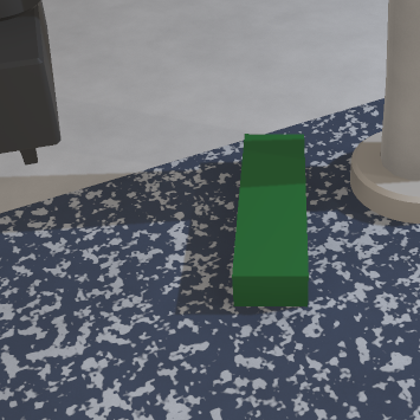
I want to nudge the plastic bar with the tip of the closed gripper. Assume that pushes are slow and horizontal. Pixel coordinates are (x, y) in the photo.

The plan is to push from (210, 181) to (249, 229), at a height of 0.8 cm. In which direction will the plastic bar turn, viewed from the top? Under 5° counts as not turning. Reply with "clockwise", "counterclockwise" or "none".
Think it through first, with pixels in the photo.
In the photo, it goes mostly down.
The center of mass is at (272, 211). Projected to the push's height, it's at (272, 216).
The push's line passes left of the center of mass.
Pushing down, left of the center of mass, turns it counterclockwise.
Answer: counterclockwise
